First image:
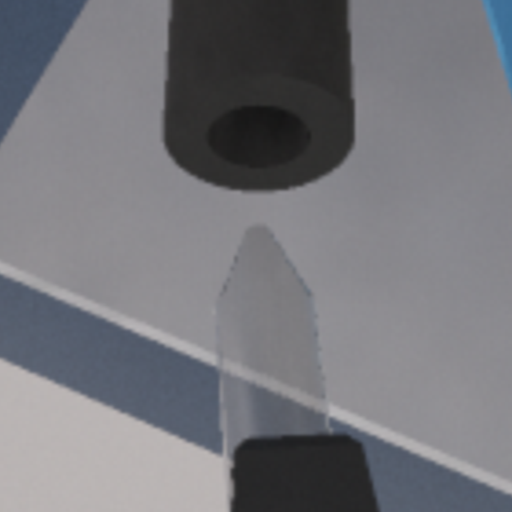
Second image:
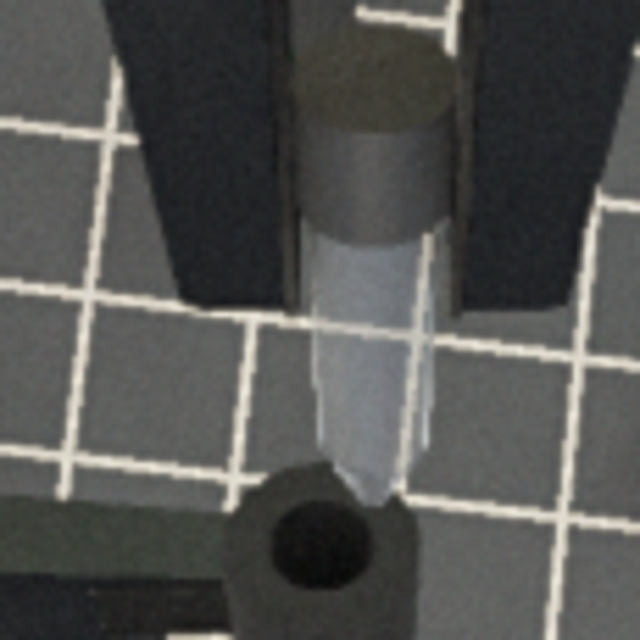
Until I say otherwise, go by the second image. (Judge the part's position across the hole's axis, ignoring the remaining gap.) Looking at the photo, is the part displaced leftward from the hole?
No

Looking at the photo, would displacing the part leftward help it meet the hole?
Yes

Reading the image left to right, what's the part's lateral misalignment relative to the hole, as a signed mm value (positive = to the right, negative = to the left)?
+4.1 mm

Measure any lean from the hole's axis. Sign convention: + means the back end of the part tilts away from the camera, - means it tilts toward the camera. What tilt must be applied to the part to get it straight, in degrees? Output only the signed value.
-5
